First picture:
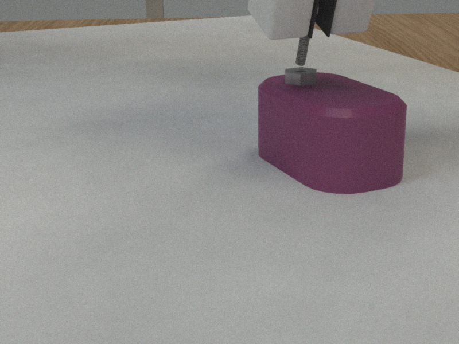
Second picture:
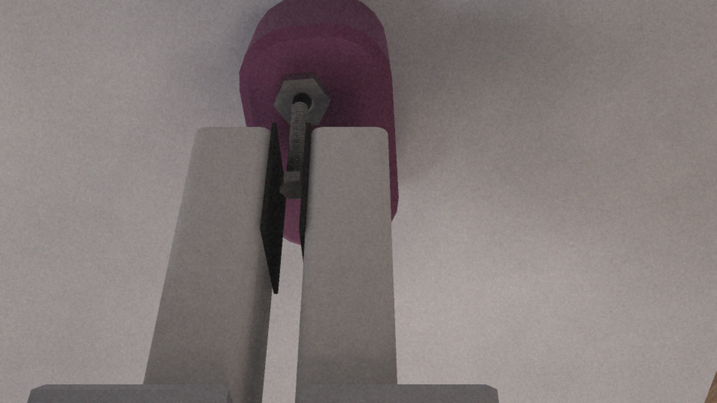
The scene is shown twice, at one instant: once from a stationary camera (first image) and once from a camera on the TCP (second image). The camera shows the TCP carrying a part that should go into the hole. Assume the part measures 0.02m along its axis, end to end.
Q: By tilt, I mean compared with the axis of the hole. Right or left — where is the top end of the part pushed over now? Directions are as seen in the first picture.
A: It is pushed over to the right.

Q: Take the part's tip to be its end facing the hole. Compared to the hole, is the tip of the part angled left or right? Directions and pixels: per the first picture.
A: Left.

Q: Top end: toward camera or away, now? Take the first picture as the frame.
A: toward
